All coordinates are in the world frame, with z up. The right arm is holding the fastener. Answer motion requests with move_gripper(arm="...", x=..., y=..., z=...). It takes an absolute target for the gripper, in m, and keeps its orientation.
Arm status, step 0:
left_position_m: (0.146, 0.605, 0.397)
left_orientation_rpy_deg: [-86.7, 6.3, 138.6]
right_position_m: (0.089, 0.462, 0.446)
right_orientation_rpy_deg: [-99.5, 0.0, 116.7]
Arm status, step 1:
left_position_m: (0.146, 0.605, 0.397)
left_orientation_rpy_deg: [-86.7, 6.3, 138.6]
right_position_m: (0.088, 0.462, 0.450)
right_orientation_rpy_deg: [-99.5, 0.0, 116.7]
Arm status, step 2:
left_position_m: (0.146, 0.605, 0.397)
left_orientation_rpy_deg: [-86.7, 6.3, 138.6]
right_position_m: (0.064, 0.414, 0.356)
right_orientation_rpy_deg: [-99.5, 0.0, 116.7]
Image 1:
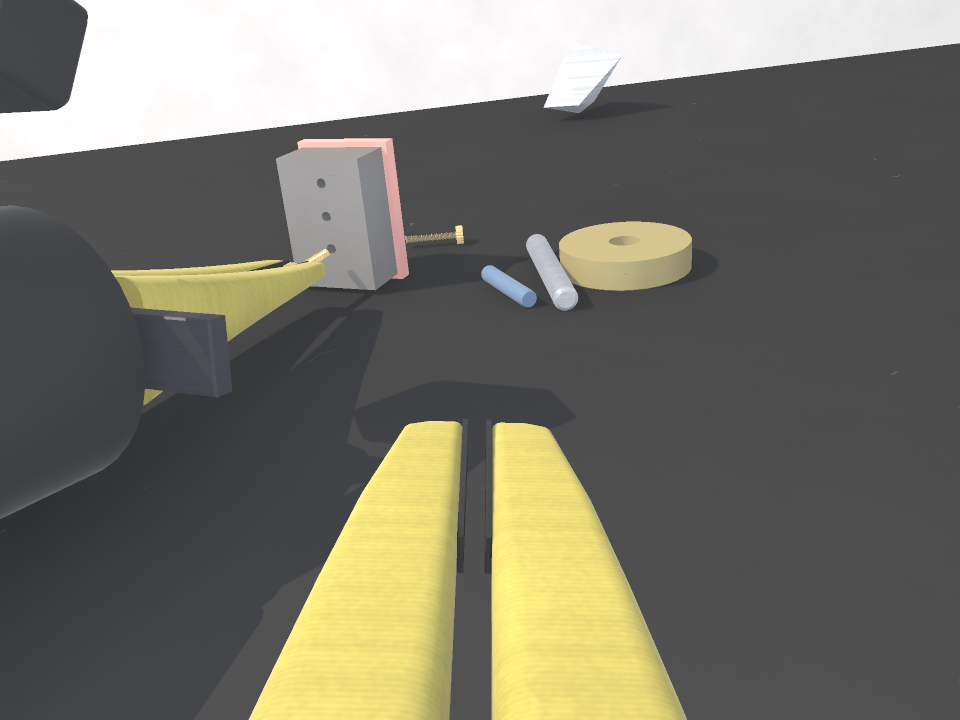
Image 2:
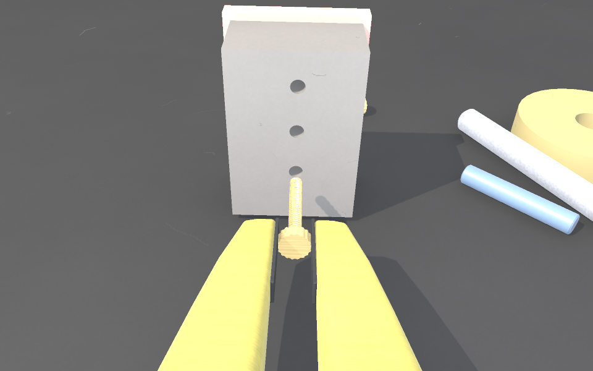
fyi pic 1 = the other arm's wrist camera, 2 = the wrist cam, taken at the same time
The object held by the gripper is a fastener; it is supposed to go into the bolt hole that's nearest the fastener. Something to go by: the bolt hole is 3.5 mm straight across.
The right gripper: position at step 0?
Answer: (0.089, 0.462, 0.446)
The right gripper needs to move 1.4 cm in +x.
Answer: move_gripper(arm="right", x=0.078, y=0.414, z=0.356)
